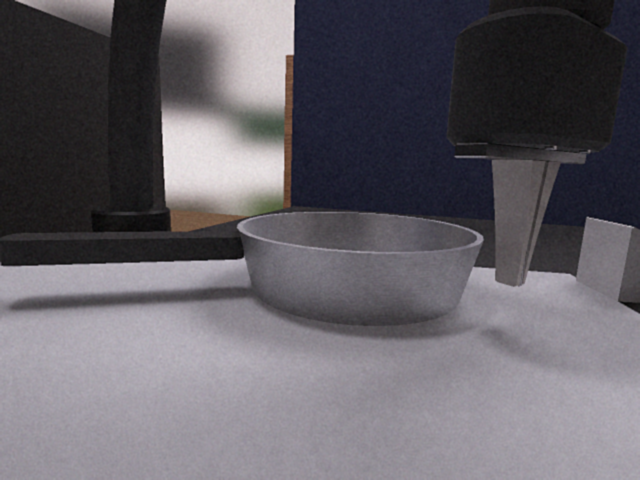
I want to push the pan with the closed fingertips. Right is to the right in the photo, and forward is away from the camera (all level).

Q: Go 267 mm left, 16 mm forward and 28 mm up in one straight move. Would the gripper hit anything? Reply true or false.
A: true
